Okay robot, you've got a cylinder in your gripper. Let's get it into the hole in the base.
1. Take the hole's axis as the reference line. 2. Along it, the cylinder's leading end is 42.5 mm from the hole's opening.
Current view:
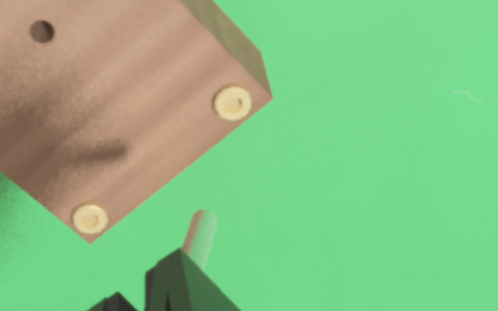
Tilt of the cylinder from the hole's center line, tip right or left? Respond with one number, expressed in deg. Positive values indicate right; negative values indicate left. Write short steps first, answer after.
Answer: Tip at [204, 220]
10 mm back along its center line: [196, 246]
If it were straight, that would be at [210, 259]
The difference has a component of 13.8 px left
At about 6.86 px/mm, that's 13.8 / 6.86 = 2.0 mm
Its back end leans asin(2.0 / 10) = 12° that way, so its tip points right
Final answer: 12
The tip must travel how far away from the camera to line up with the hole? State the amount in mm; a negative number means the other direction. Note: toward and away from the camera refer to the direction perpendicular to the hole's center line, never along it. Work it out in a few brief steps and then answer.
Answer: Tip at [204, 220], hole at [41, 33]
Gap along the axis ≈ 42.5 mm
Pushed straight in, it lands at [185, 84]
Its miss has a component of 56.1 px farther from the camera
Scale that way ≈ 5.15 px/mm
Offset = 56.1 / 5.15 = 10.9 mm
Final answer: -10.9
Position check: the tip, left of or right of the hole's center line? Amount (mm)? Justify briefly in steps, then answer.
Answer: Tip at [204, 220], hole at [41, 33]
Gap along the axis ≈ 42.5 mm
Pushed straight in, it lands at [185, 84]
Its miss has a component of 140.8 px right
Scale that way ≈ 5.6 px/mm
Offset = 140.8 / 5.6 = 25.1 mm
Final answer: 25.1 mm right
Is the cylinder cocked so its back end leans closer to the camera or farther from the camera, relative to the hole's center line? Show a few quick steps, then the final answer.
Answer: If it were straight, the cylinder would be seen about 36° from end-on
It's seen about 23° from end-on
Its back end leans 36 - 23 = 13° closer to the camera, so its tip points farther from the camera
Final answer: closer
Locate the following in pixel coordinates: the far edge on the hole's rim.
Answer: [43, 44]
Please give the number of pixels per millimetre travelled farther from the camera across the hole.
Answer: 5.4
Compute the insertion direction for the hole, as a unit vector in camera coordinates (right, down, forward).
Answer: [-0.05, -0.67, 0.74]
